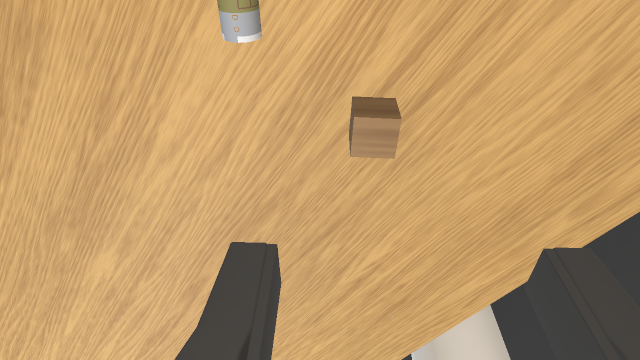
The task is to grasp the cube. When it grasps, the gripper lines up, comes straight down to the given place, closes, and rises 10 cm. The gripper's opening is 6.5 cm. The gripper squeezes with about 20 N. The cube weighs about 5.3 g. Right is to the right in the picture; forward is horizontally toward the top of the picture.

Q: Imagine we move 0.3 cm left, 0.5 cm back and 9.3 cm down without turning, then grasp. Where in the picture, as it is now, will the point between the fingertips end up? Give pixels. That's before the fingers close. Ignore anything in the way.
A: (366, 114)

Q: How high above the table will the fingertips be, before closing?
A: 1.0 cm

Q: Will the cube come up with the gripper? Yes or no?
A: Yes

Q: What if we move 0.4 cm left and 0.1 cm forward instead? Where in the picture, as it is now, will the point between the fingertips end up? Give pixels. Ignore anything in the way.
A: (390, 262)

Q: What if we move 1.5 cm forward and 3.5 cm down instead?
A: (394, 144)

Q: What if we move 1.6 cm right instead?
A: (465, 267)

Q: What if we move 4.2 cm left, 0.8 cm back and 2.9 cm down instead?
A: (263, 210)
